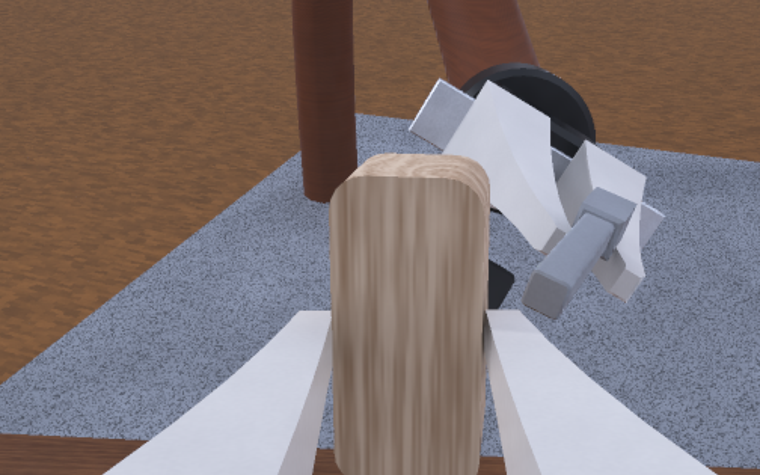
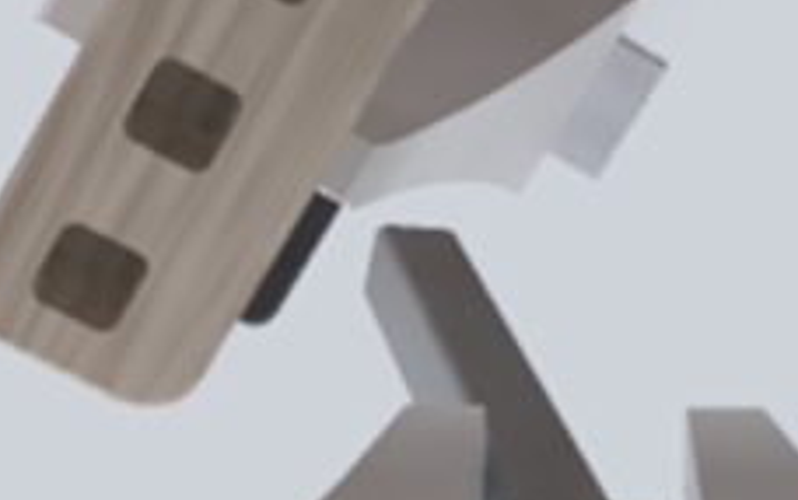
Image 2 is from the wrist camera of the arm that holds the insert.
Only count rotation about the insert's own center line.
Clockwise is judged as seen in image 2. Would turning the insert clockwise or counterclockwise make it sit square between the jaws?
Counterclockwise
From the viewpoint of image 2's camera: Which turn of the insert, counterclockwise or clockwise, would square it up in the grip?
Counterclockwise
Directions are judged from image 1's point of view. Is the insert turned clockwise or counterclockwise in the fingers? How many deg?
14° counterclockwise
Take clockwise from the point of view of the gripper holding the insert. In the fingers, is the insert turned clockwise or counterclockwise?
Clockwise
